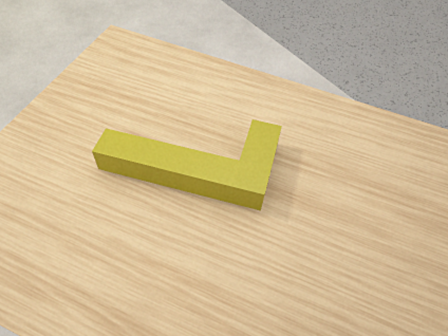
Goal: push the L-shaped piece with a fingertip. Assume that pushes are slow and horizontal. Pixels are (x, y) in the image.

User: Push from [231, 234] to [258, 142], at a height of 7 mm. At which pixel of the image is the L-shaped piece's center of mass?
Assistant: [201, 164]

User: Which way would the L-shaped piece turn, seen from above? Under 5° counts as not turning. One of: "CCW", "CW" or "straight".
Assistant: CCW
